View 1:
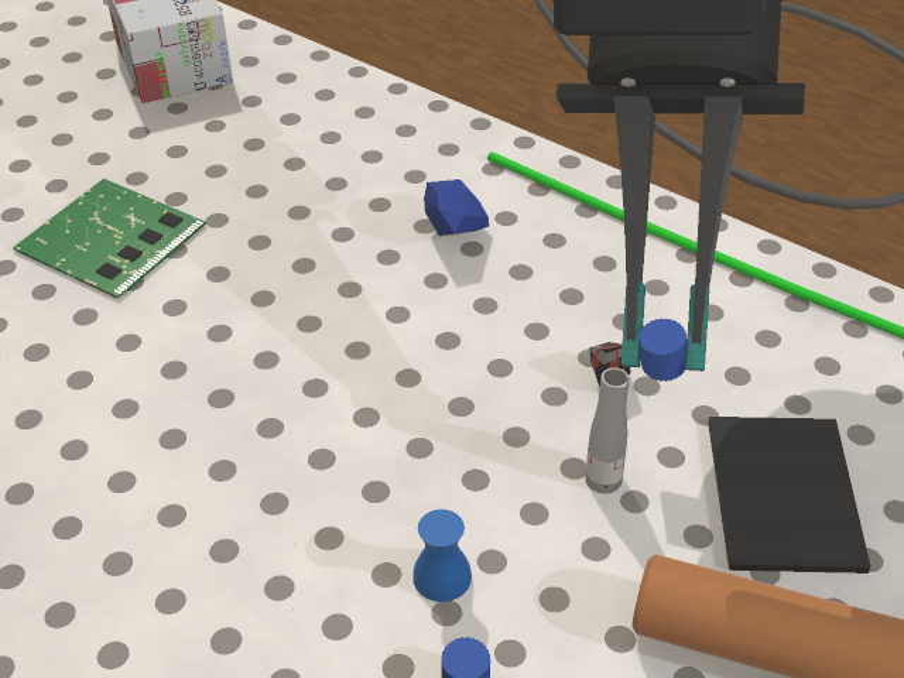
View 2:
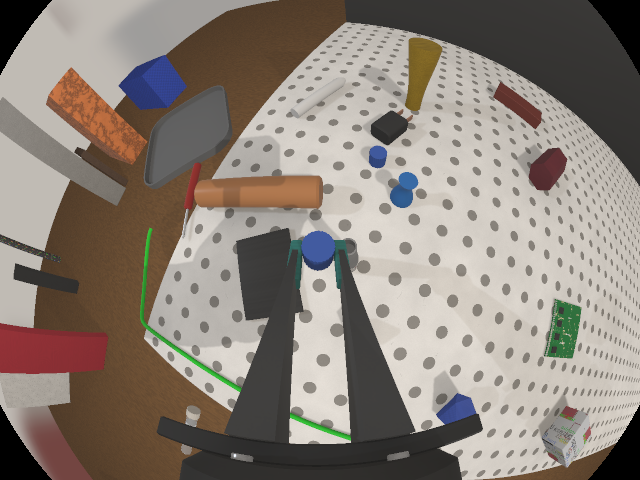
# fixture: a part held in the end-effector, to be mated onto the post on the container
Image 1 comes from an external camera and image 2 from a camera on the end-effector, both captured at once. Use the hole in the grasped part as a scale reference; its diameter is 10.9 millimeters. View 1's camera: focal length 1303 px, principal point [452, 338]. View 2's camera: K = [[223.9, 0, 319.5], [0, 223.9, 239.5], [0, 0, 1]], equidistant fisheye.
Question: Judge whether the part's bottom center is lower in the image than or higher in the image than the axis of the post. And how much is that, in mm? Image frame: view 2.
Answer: Lower, 6 mm
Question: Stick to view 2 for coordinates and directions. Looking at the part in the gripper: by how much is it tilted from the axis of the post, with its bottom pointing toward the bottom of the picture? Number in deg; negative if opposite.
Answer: 7
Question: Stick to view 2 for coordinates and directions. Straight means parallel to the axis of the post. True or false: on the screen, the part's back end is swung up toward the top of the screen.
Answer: True
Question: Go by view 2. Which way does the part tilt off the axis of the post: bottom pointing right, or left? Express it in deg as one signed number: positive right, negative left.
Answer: -8
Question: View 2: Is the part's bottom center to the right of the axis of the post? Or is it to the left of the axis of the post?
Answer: Left
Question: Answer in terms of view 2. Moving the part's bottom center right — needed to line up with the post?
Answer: Yes
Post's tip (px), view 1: [615, 377]
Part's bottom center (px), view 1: [664, 363]
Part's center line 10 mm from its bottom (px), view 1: [663, 345]
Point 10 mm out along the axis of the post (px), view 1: [617, 357]
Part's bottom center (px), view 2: [318, 256]
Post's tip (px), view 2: [348, 246]
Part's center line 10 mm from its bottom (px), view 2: [318, 249]
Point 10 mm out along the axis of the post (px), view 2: [348, 241]
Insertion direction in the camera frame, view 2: [0.13, 0.28, 0.95]
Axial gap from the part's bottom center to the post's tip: 5 mm
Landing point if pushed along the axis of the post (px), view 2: [319, 258]
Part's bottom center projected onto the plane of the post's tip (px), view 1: [663, 372]
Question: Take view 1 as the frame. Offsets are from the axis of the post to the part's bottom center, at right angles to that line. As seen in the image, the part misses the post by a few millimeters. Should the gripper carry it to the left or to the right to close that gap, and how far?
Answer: To the left, 16 mm
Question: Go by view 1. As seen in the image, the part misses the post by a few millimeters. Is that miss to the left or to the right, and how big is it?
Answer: To the right, 16 mm
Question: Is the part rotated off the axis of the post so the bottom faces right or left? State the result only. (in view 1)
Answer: Right
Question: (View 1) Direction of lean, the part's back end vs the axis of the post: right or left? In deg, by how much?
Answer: Left, 8°
